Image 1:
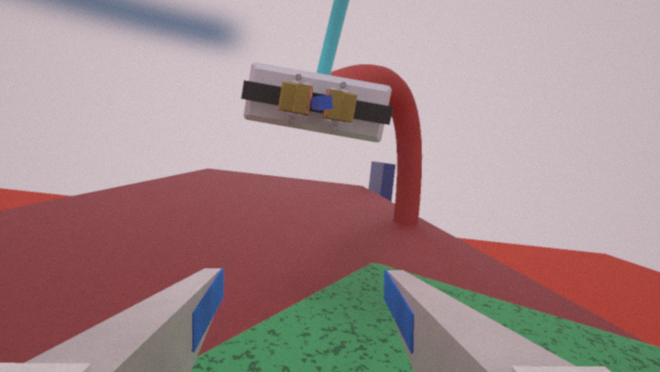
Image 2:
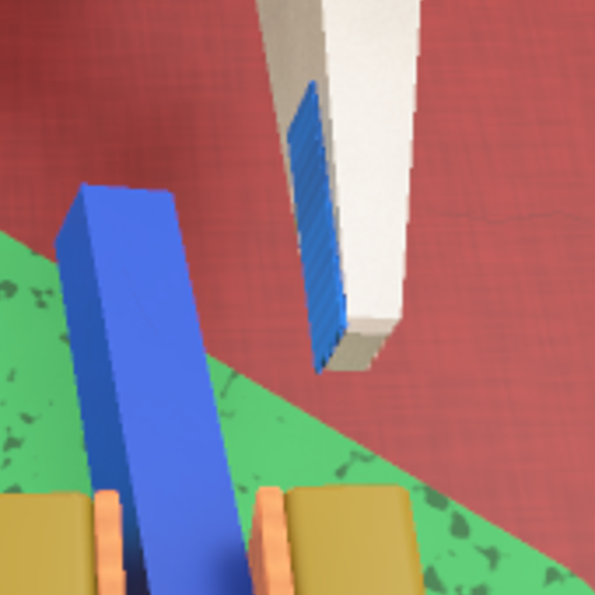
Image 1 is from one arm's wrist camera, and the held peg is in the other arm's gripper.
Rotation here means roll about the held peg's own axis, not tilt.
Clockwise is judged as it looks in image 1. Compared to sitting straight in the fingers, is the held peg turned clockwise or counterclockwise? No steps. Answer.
Counterclockwise
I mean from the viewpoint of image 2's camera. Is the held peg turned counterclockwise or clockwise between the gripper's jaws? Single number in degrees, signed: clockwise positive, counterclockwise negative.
17
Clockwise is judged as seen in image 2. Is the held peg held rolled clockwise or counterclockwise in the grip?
Clockwise
